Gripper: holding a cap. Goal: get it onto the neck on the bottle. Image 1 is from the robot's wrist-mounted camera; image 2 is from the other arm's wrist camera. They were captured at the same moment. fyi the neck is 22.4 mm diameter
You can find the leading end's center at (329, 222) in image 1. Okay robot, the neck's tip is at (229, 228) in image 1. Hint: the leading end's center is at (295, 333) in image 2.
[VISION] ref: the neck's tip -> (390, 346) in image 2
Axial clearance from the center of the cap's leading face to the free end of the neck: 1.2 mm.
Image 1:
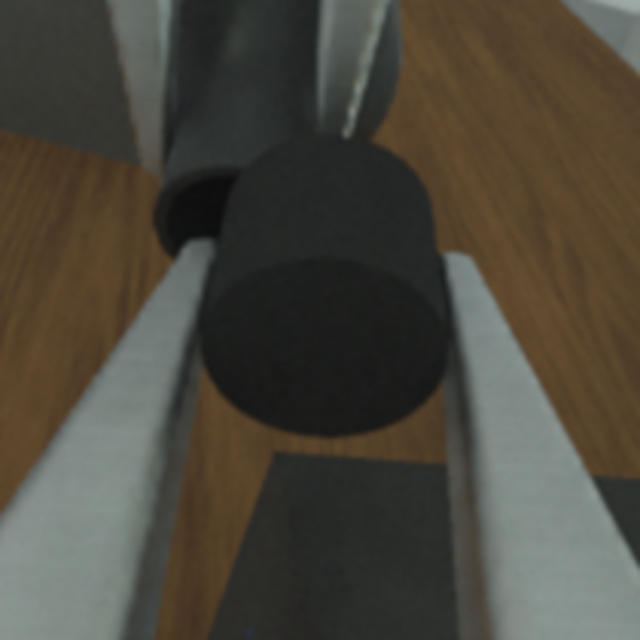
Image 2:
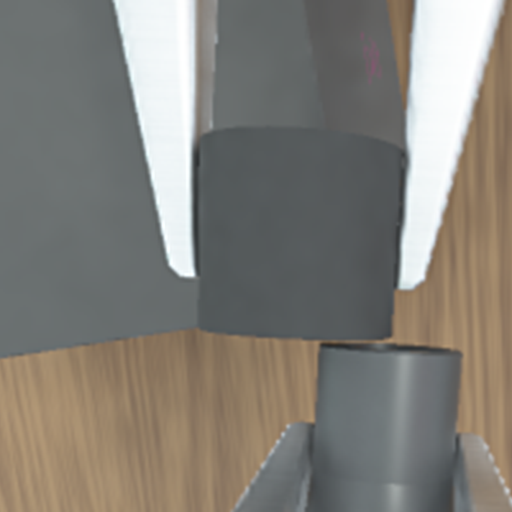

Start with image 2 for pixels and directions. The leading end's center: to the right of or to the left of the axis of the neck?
left
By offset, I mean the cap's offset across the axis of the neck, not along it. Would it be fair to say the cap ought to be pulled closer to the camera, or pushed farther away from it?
pushed
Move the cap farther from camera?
Yes
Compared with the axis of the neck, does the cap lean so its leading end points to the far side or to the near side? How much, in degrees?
1 degree to the far side
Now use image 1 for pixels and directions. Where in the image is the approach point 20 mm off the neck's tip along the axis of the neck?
(209, 323)
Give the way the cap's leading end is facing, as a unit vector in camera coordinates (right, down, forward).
[0.05, -0.60, 0.80]
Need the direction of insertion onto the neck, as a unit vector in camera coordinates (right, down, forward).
[0.06, -0.62, 0.78]
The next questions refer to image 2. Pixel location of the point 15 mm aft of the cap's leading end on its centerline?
(299, 230)
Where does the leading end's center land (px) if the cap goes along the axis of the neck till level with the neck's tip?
(295, 341)
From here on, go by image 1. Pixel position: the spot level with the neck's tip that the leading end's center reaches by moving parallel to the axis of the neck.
(330, 217)
